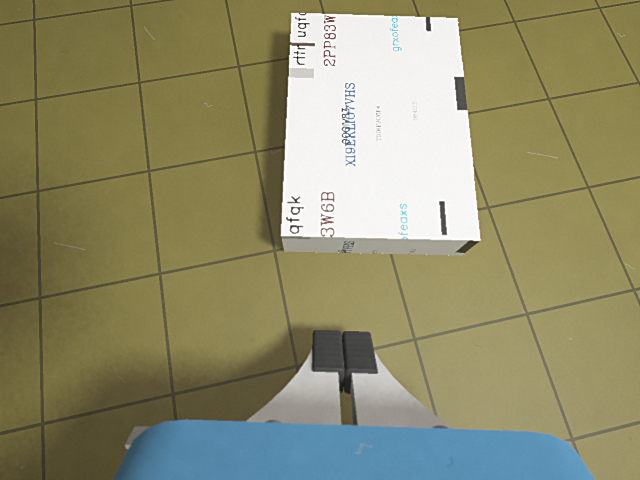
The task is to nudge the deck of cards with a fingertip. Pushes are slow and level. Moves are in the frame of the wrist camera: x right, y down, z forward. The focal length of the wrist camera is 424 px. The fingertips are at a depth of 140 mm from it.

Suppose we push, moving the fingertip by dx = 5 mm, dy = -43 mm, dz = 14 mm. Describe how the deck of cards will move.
It slides along with almost no turn.

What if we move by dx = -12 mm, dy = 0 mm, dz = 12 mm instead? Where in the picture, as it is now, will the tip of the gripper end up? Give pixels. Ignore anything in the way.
(305, 333)

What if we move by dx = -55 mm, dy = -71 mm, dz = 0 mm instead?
(175, 126)
